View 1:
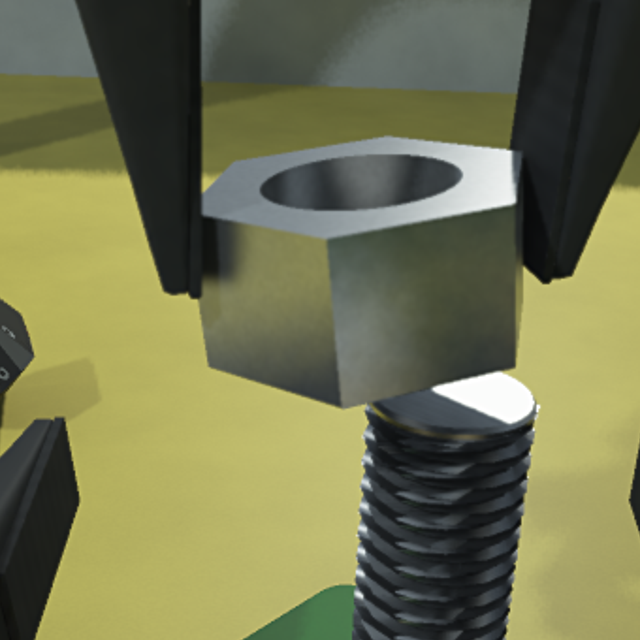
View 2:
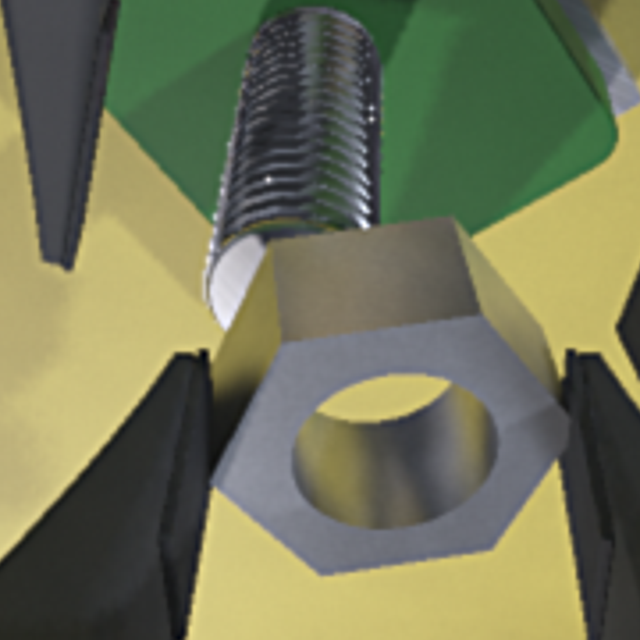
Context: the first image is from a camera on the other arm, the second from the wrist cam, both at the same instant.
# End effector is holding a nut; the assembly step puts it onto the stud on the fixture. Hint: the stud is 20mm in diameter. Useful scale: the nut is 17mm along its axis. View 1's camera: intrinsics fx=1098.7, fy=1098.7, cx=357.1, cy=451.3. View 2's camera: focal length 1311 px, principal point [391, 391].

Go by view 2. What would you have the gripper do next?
Tilt the nut's rear end 8° to the left, pivoting on its leading end. Move the nut 9.4 mm to the left and 1.4 mm toward the viewer. Then push it straight on.
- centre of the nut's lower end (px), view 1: [372, 334]
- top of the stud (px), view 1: [452, 393]
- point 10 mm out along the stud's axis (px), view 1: [461, 309]
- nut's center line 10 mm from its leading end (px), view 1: [365, 246]
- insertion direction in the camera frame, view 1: [-0.05, 0.89, 0.45]
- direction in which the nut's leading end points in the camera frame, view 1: [0.08, 0.87, 0.48]
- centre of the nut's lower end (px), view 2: [374, 349]
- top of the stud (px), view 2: [291, 296]
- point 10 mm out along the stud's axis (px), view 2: [286, 352]
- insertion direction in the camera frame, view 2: [0.00, -0.65, 0.76]
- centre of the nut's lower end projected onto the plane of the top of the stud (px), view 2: [375, 311]
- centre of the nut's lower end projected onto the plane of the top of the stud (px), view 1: [368, 391]
